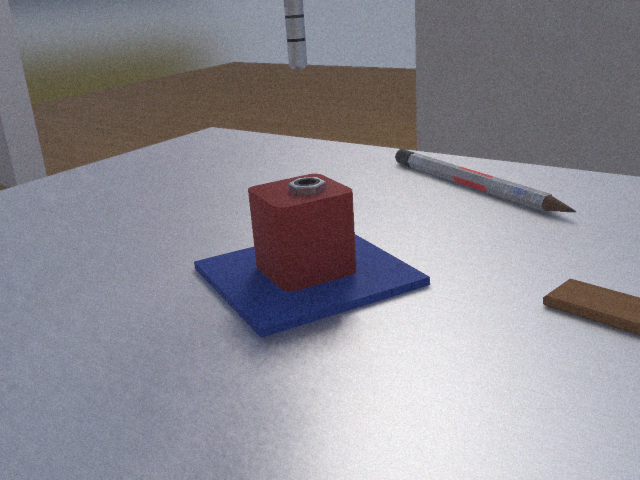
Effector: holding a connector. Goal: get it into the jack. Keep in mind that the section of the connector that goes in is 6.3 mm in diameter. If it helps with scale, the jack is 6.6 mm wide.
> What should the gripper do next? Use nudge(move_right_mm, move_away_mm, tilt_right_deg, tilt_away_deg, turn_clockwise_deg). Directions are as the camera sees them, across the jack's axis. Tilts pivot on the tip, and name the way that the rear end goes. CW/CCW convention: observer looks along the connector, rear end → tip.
nudge(0.0, 0.0, 0, 0, 0)
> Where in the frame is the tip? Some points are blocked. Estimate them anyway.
(298,68)
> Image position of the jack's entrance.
(307,182)
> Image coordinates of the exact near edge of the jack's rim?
(307,184)
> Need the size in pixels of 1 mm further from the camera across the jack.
0.8
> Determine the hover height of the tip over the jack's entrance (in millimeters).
41
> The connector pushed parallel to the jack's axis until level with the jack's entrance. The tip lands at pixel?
(307,182)
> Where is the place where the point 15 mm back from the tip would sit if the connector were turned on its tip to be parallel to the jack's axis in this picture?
(294,22)
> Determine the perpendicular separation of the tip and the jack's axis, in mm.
0
